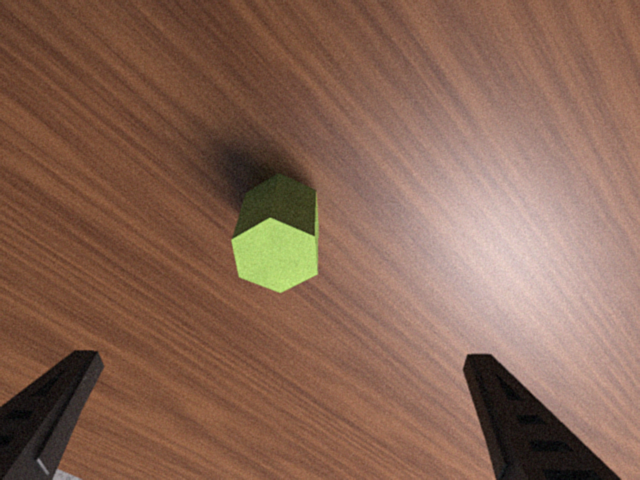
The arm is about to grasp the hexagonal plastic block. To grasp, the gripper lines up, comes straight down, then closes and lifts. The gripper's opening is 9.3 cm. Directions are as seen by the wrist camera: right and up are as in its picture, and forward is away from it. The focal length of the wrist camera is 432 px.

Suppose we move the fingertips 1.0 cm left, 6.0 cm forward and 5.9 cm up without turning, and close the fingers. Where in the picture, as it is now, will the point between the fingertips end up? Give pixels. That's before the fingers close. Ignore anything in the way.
[271, 168]

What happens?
The fingers miss it, and close on air.

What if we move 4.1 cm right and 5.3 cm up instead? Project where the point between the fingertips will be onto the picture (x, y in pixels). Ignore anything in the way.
[441, 151]

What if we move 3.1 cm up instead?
[282, 237]

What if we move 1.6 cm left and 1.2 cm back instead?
[206, 373]

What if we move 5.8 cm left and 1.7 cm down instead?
[56, 426]
